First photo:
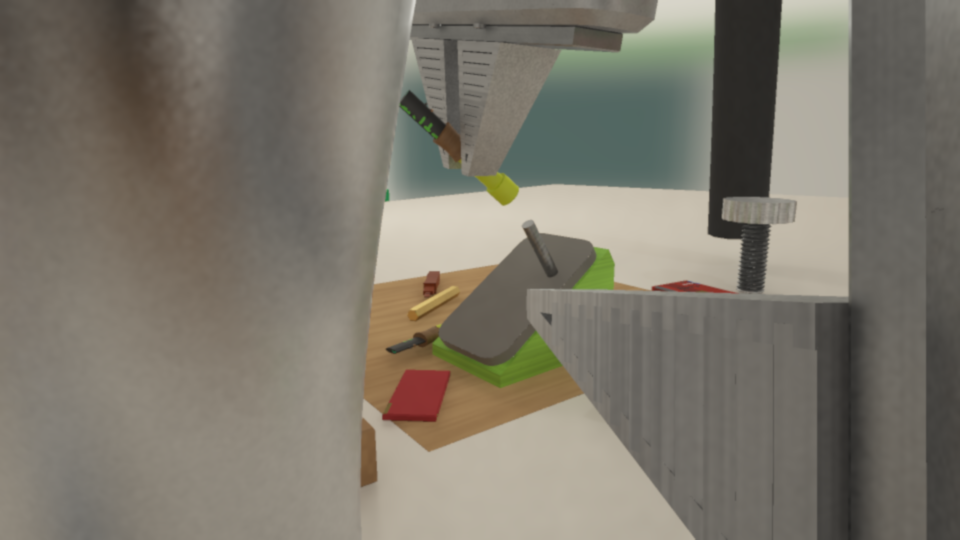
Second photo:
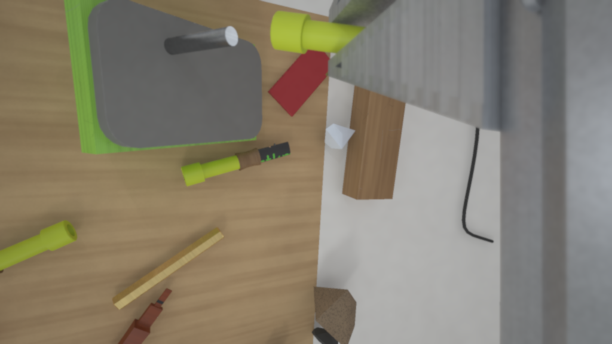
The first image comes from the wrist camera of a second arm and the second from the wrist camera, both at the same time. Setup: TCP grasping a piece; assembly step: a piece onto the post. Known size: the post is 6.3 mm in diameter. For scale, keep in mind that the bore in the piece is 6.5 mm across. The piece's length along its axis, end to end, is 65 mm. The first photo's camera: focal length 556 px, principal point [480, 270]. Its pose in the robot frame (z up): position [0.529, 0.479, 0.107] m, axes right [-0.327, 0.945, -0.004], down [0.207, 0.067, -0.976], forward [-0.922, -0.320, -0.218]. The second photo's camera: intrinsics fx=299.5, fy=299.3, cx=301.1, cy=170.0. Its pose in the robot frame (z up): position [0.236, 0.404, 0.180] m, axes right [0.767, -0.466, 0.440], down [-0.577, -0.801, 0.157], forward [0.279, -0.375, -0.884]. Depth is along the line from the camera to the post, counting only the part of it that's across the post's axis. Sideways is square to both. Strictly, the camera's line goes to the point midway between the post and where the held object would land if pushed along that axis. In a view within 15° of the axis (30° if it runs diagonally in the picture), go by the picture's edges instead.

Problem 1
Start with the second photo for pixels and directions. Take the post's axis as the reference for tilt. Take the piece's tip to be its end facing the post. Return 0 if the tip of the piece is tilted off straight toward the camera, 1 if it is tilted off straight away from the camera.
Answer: 0
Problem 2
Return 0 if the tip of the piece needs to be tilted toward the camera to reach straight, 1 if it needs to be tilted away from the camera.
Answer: 1
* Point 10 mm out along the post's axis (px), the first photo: [519, 207]
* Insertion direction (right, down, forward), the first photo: [0.43, 0.73, 0.52]
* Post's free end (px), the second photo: [231, 36]
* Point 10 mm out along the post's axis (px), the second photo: [254, 32]
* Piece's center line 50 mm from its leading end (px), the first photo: [430, 122]
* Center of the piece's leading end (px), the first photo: [510, 196]
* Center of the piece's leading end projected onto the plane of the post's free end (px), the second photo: [235, 37]
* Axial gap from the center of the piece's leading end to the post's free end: 17.6 mm
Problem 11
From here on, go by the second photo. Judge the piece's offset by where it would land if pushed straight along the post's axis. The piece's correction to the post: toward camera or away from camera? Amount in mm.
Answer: Toward camera, 1.6 mm.
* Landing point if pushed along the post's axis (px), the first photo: [525, 226]
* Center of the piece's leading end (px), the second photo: [276, 30]
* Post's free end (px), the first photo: [527, 223]
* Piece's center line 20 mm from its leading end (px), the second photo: [337, 38]
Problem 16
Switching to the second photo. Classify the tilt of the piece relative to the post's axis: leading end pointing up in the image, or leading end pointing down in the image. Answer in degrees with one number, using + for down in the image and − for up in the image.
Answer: -15
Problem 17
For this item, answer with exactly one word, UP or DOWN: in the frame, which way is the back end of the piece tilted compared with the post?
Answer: DOWN
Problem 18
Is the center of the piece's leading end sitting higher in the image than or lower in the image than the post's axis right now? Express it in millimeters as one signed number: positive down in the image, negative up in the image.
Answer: 0.6
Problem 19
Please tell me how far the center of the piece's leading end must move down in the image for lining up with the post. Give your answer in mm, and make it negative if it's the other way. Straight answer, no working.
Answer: -0.6
